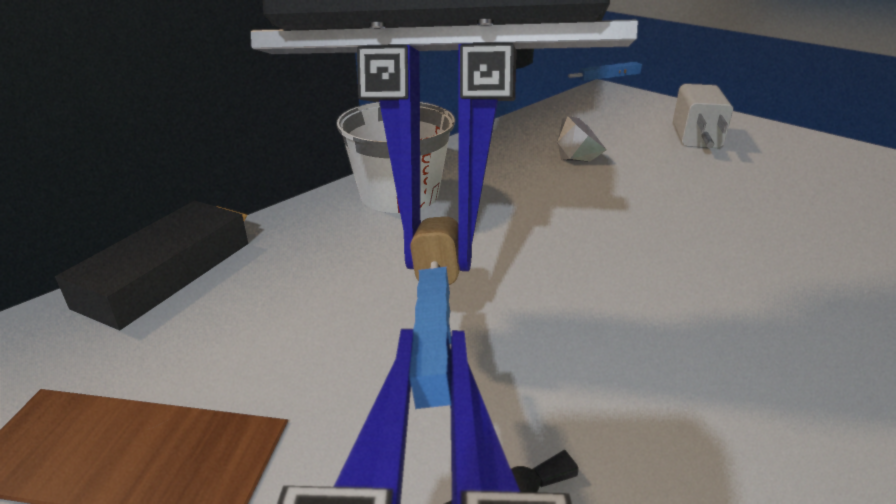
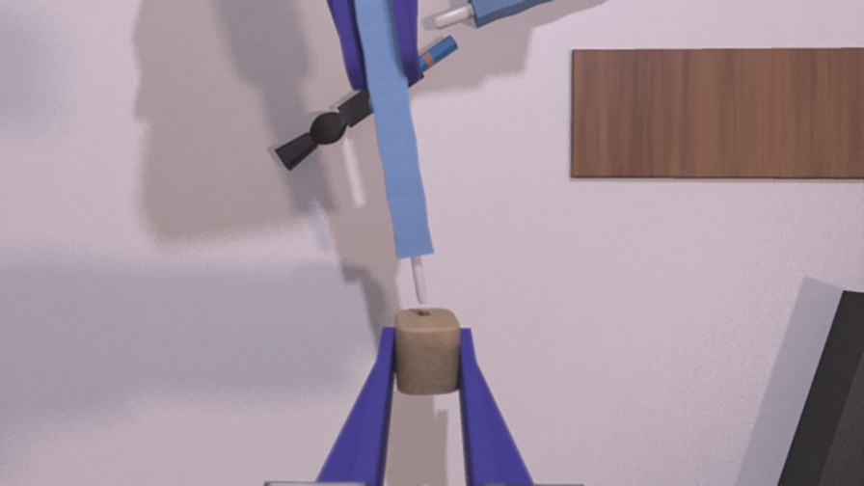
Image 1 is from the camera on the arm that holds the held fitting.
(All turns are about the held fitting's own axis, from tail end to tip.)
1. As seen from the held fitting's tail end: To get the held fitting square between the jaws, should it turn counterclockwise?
No

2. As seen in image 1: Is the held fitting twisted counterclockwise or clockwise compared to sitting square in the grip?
Counterclockwise
